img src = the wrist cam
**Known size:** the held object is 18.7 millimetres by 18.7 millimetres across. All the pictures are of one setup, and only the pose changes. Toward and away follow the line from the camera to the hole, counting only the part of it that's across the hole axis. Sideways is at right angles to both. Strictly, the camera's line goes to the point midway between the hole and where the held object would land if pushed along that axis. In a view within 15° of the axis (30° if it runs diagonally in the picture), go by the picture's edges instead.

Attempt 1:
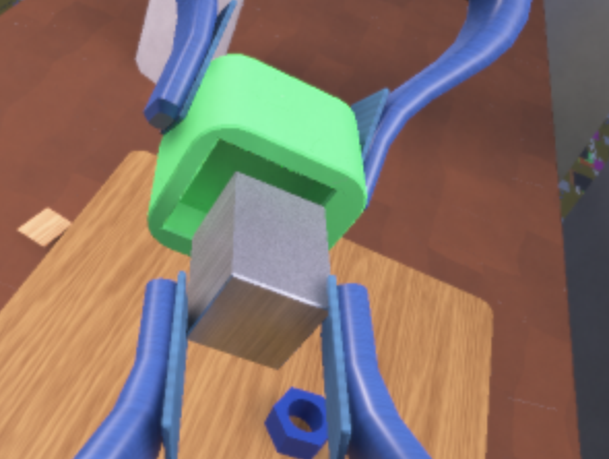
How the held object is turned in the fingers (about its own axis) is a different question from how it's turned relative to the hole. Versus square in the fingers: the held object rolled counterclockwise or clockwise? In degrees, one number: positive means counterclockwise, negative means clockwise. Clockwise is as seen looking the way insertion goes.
-26
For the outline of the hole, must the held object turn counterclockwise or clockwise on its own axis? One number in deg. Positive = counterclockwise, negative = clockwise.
-1
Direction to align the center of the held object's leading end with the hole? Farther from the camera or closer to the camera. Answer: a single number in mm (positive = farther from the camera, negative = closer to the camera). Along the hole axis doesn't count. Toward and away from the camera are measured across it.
+3.7
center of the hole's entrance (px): [246, 209]

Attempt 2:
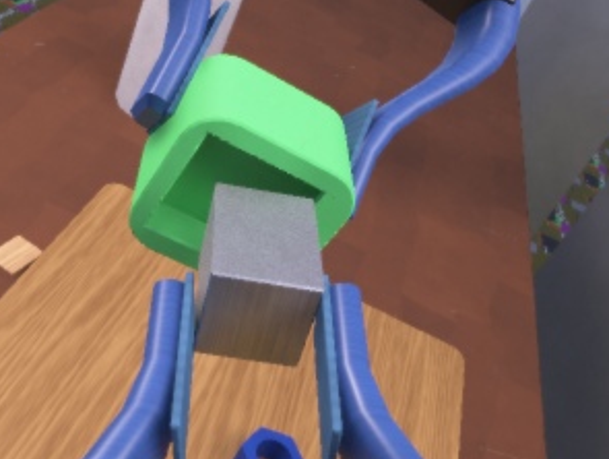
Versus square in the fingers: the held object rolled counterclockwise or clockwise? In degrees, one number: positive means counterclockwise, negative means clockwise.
-11
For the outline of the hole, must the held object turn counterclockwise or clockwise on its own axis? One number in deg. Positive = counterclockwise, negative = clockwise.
-19
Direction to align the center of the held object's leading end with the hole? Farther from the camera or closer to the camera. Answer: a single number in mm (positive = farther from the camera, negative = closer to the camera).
-1.0
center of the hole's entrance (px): [232, 209]

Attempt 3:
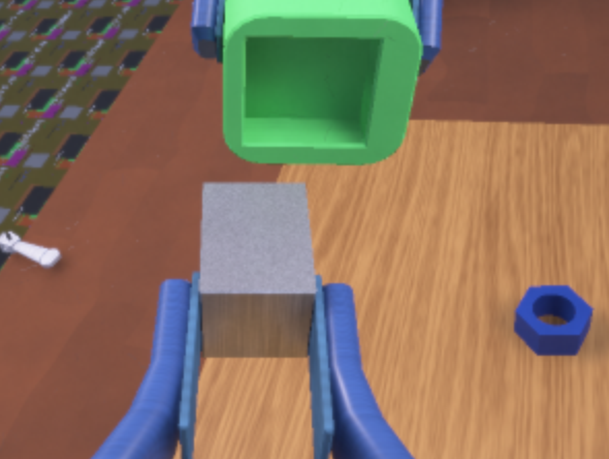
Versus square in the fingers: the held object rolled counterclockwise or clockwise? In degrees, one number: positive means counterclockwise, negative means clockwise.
0
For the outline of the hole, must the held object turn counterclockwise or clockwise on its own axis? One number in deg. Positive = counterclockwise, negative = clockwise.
0
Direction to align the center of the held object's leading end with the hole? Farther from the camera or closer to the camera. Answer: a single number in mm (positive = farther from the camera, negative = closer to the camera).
-12.3
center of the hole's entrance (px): [308, 95]

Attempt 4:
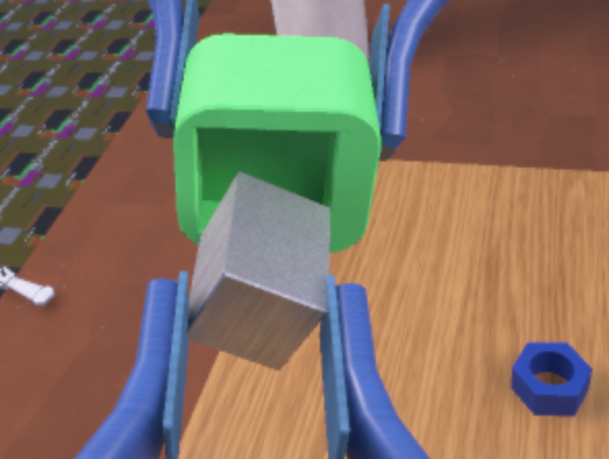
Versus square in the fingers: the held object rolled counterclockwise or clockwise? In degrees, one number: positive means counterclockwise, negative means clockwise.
-23
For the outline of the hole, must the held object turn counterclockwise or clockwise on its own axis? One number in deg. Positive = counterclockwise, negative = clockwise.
+23
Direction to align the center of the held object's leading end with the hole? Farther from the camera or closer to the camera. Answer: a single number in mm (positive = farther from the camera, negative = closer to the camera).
-5.6
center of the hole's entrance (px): [264, 185]

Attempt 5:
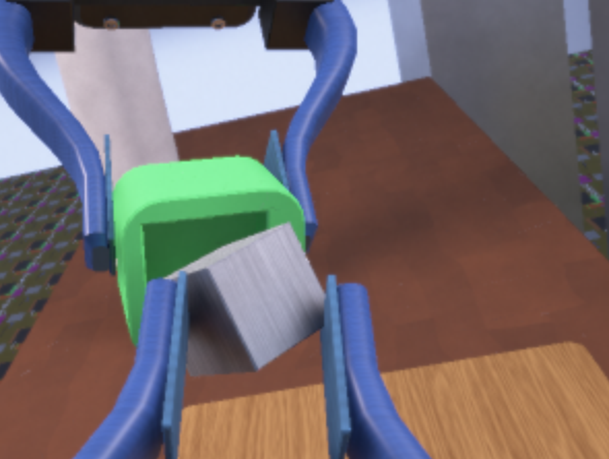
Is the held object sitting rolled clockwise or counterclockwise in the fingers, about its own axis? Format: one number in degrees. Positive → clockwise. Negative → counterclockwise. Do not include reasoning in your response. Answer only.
-32
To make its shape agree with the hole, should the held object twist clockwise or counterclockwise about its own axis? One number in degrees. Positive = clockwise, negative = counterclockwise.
+16
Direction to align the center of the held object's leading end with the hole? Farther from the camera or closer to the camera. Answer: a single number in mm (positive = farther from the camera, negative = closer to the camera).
-1.4
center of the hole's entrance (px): [208, 277]

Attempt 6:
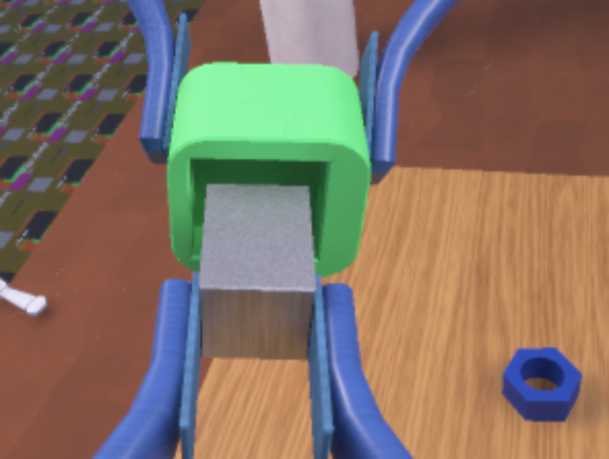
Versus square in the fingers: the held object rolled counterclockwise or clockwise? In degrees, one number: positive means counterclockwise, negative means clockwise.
0
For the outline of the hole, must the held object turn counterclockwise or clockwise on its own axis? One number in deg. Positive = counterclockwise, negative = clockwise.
0
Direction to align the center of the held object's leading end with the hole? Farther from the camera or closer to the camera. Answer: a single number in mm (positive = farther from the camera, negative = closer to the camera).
0.0
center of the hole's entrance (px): [256, 212]
